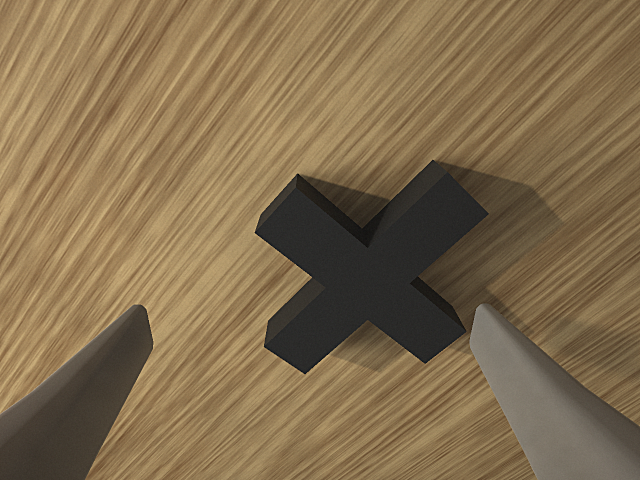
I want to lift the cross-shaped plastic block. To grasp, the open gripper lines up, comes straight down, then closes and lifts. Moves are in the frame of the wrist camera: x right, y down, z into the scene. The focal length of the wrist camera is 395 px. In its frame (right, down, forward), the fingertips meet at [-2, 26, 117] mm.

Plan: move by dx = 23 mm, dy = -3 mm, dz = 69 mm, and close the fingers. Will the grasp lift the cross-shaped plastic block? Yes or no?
Yes

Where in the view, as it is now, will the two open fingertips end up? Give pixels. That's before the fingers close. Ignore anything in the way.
[262, 287] and [465, 287]

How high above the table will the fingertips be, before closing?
16 mm
